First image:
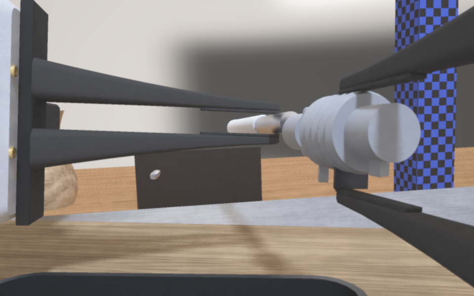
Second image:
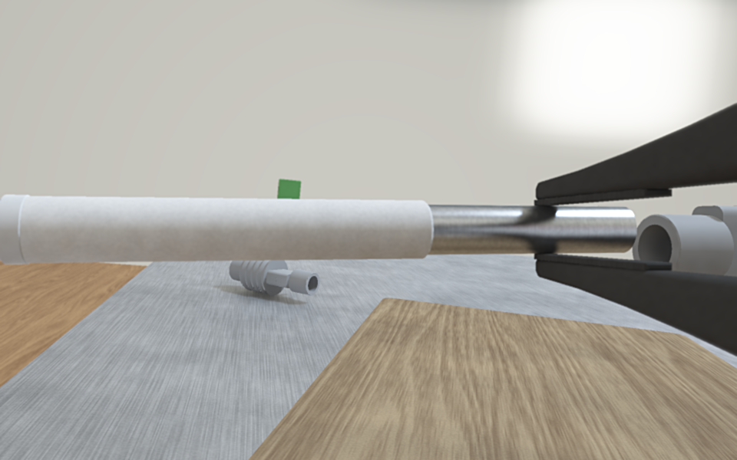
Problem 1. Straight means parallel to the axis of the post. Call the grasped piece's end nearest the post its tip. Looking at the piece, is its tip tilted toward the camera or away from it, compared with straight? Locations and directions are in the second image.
toward
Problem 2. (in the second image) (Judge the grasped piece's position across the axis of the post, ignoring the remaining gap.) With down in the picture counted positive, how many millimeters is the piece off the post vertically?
4 mm
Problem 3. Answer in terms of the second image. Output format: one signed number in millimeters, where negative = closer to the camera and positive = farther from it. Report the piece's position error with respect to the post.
1
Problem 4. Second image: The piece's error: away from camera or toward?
Away from the camera.
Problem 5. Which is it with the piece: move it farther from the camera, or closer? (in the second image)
Move it closer to the camera, 1 mm.
